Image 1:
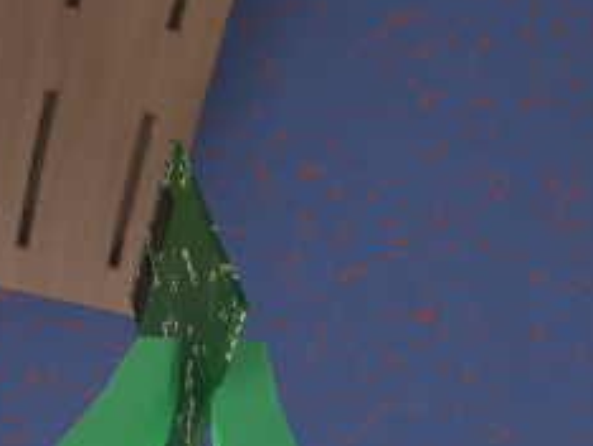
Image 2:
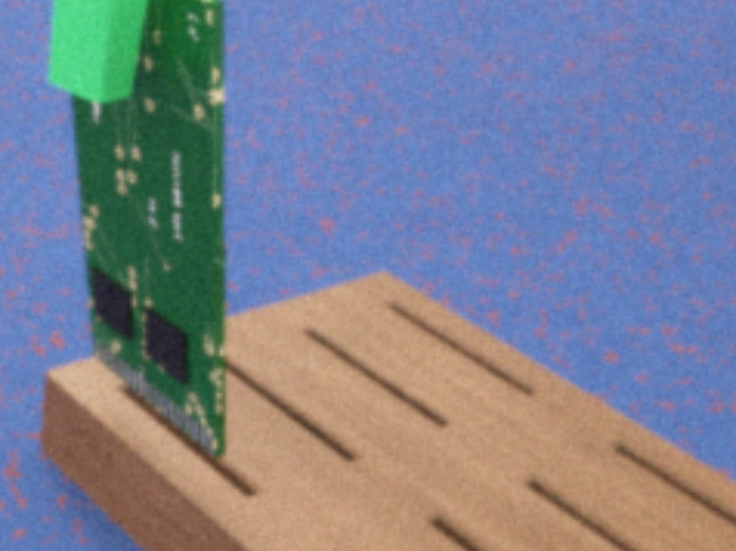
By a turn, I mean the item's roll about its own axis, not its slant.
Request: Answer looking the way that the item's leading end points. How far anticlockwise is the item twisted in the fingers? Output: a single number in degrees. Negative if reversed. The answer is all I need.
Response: -17

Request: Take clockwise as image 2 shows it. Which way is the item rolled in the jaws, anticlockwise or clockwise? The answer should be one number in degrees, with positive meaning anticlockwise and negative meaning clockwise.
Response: -17

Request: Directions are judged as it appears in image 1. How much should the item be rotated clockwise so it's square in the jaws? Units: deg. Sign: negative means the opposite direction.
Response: -17
